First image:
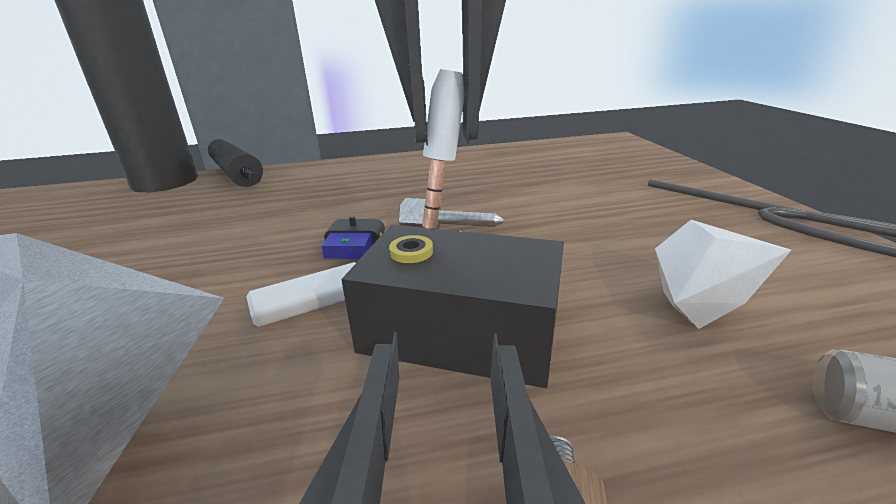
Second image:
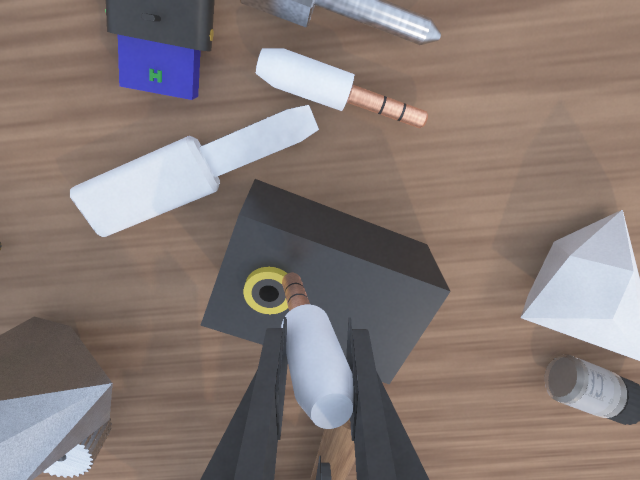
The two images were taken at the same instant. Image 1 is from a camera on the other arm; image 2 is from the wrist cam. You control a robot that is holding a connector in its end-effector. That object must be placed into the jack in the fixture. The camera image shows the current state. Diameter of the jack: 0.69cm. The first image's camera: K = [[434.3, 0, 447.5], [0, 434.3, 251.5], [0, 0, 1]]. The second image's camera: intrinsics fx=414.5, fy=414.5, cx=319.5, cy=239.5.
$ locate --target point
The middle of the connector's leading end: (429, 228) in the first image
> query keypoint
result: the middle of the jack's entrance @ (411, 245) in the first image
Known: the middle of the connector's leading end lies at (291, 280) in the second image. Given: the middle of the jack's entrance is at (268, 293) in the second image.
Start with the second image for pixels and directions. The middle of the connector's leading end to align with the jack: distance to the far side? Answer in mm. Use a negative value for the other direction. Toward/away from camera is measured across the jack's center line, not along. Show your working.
The second image: leading end at (291, 280), jack at (268, 293)
The first image: leading end at (429, 228), jack at (411, 245)
Let g be the gap along the axis, d the offset away from the second image's camera, and s the offset to the right in the second image
s ≈ 6.7 mm
In the second image it looks -5.7 mm out along the axis: 0.57 g + 0.82 d - 0.03 s = -5.7
In the first image it looks 6.4 mm out along the axis: 0.89 g - 0.46 d - 0.09 s = 6.4
Solving: g = 3.2 mm, d = -9.0 mm
Final answer: 9.0
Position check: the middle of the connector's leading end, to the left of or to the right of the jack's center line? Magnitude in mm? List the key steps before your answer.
Leading end at (291, 280), jack at (268, 293)
Gap along the axis ≈ 3.3 mm
Pushed straight in, it lands at (291, 275)
Its miss has a component of 19.5 px right
Scale that way ≈ 2.91 px/mm
Offset = 19.5 / 2.91 = 6.7 mm
Final answer: 6.7 mm right
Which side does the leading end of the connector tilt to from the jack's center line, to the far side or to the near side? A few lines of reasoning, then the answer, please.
Leading end at (291, 280)
50 mm back along its center line: (320, 372)
If it were straight, that would be at (276, 399)
The difference has a component of 27.5 px to the near side
At about 3.3 px/mm, that's 27.5 / 3.3 = 8.3 mm
Its tail end leans asin(8.3 / 50) = 10° that way, so its leading end points to the far side
Final answer: far side
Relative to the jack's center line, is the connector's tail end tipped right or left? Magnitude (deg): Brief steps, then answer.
Leading end at (291, 280)
50 mm back along its center line: (320, 372)
If it were straight, that would be at (276, 399)
The difference has a component of 37.6 px right
At about 4.46 px/mm, that's 37.6 / 4.46 = 8.4 mm
Its tail end leans asin(8.4 / 50) = 10° that way, so its leading end points left
Final answer: 10 degrees right
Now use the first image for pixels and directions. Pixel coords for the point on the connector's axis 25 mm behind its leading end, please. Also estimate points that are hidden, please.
(437, 169)
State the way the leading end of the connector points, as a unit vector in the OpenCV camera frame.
[-0.15, 0.93, 0.34]
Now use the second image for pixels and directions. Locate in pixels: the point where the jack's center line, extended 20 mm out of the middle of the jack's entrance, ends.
(261, 330)
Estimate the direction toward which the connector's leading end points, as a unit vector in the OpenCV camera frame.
[-0.19, -0.32, 0.93]
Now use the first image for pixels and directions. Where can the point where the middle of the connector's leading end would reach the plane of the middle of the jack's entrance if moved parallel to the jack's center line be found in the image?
(429, 235)
